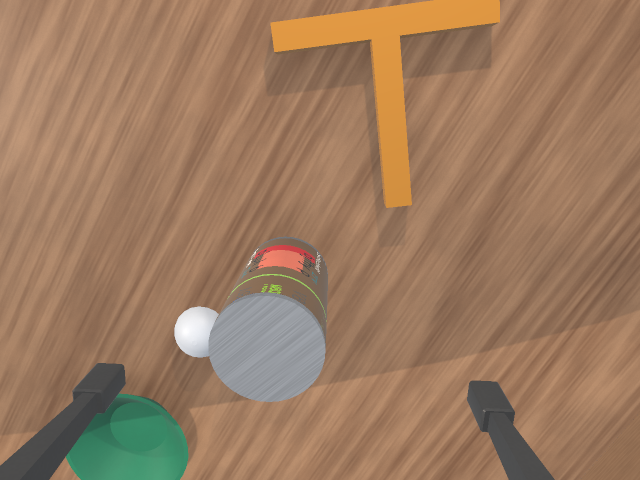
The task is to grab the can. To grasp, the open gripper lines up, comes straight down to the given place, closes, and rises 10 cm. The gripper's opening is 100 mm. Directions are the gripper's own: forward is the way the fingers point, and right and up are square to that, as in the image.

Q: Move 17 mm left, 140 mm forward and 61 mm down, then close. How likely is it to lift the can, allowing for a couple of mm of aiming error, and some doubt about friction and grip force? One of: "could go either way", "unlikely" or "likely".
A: likely
